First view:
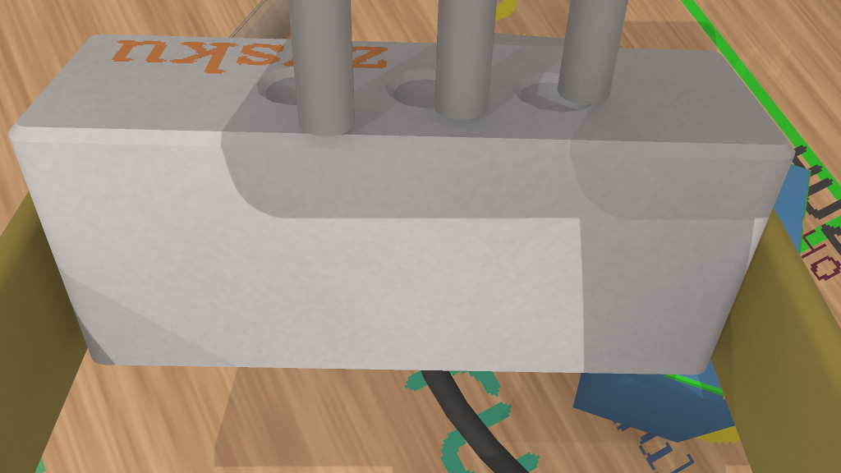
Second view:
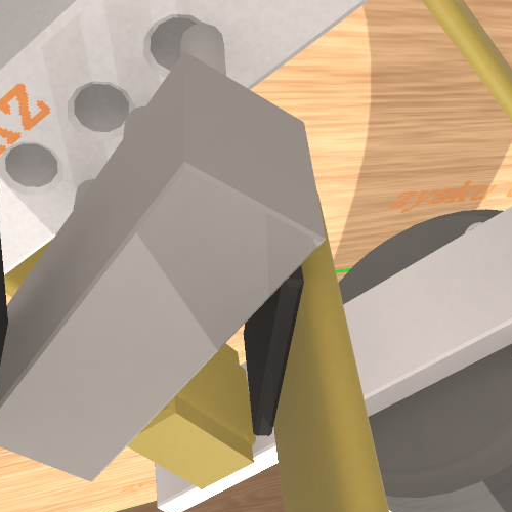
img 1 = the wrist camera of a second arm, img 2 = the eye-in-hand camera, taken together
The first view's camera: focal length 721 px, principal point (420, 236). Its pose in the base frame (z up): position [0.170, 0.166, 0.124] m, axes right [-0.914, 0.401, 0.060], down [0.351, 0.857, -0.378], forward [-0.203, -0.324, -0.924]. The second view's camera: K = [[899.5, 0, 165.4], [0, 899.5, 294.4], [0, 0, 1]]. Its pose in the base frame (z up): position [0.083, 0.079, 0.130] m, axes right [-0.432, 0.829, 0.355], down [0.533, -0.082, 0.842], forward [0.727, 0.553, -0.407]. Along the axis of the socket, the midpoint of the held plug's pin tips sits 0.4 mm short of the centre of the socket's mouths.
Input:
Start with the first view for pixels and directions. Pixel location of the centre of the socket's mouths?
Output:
(428, 87)
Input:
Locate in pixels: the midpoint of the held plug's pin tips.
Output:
(460, 107)
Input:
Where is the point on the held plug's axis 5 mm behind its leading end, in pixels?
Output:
(464, 53)
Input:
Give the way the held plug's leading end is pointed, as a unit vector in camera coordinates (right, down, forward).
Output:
[-0.02, 0.80, 0.60]
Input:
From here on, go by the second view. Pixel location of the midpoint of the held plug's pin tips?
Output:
(145, 124)
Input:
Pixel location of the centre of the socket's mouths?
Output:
(101, 111)
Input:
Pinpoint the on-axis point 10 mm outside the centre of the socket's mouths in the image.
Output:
(97, 160)
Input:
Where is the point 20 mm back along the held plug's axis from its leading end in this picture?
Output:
(138, 229)
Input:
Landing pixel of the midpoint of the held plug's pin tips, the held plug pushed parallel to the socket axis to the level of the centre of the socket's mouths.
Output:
(145, 122)
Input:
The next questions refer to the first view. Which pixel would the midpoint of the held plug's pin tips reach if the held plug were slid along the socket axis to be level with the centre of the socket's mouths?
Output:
(460, 111)
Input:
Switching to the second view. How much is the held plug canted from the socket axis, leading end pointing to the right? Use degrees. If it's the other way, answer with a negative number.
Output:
1
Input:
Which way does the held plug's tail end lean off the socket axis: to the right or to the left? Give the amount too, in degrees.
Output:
left, 1 deg
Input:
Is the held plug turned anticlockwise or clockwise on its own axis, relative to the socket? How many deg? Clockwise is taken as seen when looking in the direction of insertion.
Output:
anticlockwise, 16 deg
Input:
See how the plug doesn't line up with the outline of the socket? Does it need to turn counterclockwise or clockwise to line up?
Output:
clockwise
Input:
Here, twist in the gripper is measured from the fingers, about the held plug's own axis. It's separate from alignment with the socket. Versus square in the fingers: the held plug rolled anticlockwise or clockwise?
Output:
clockwise
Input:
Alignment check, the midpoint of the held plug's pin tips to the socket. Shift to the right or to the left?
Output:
left
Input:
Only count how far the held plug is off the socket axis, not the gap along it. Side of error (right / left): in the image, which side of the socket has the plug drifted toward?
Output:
Right
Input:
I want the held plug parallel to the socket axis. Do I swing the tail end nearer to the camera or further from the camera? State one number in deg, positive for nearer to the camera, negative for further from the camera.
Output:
-1
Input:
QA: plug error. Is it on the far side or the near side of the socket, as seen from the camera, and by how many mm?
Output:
Far side, 1.0 mm
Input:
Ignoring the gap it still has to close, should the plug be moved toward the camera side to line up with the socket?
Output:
Yes
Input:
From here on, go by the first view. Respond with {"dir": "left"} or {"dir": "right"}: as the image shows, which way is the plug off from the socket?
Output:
{"dir": "right"}
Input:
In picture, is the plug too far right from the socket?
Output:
Yes
